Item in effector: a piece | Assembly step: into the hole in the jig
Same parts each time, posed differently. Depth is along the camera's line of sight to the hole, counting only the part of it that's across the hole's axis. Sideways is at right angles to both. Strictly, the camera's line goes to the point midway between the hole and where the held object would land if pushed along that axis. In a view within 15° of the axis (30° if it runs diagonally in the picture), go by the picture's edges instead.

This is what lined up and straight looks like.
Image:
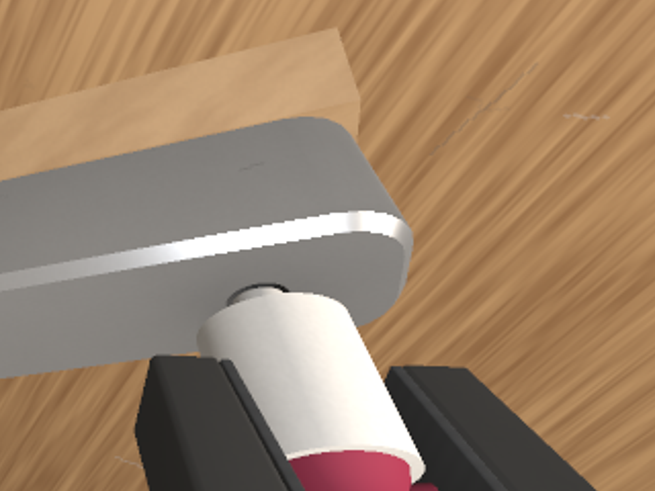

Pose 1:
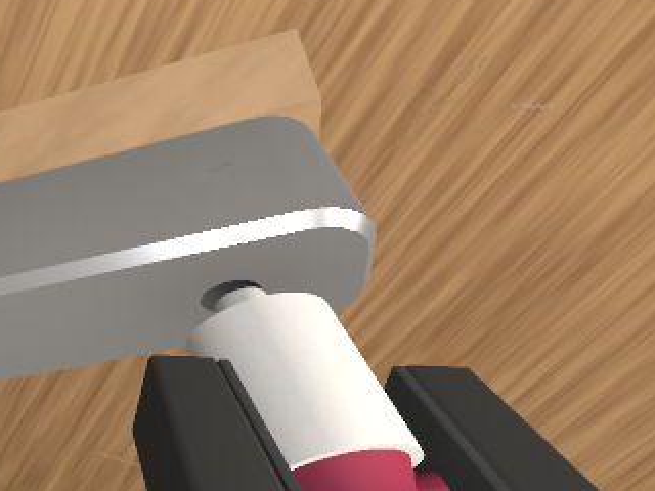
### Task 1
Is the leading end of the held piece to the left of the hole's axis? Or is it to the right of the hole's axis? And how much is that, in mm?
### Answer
right, 1 mm

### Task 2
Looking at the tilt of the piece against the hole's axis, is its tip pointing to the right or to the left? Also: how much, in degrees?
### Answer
left, 4°

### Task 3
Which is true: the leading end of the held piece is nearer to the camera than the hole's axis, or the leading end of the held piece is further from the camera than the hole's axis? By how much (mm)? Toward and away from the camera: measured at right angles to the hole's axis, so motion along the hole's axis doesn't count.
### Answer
nearer, 2 mm
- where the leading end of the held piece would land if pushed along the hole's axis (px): [234, 290]

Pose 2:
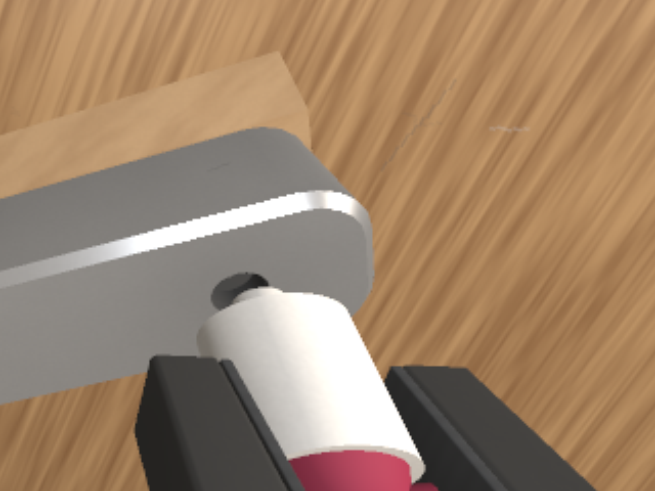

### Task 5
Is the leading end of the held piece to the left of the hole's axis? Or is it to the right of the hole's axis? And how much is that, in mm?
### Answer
right, 2 mm

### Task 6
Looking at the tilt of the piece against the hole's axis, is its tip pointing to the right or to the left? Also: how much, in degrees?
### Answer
right, 9°

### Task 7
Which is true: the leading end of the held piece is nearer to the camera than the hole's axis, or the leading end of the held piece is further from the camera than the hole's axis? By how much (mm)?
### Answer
nearer, 3 mm
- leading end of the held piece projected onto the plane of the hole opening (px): [243, 276]
